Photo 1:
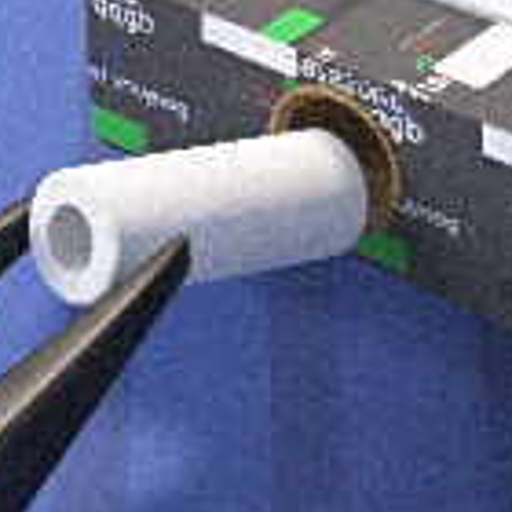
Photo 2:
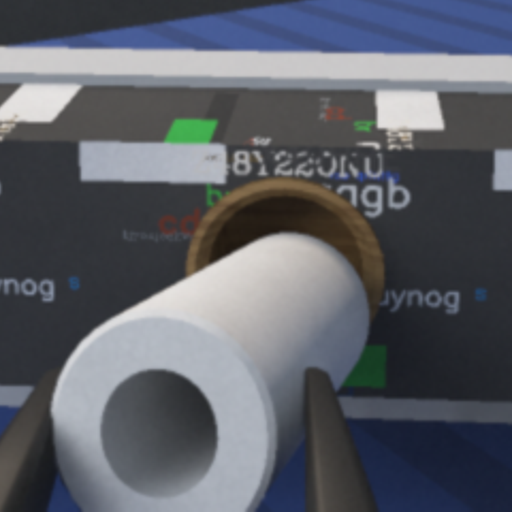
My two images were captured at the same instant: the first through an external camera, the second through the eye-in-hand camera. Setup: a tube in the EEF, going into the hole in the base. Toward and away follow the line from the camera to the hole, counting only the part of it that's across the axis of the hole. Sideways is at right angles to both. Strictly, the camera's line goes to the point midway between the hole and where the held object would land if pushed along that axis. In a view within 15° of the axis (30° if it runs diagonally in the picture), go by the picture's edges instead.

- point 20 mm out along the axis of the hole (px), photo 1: (267,207)
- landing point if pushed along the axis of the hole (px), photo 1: (339,180)
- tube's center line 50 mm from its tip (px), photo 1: (122,229)
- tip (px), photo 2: (291,314)
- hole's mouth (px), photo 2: (284,274)
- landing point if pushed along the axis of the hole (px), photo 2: (293,297)
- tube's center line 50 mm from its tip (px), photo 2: (194,400)
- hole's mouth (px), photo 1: (333,161)
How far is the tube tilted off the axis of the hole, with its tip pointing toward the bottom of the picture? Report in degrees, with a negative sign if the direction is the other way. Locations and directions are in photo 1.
18
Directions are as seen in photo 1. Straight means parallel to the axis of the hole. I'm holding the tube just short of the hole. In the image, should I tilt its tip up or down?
Up
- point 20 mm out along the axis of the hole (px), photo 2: (275,337)
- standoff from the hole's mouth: 0.006 m
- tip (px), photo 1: (320,193)
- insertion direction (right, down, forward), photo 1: [0.71, -0.39, 0.58]
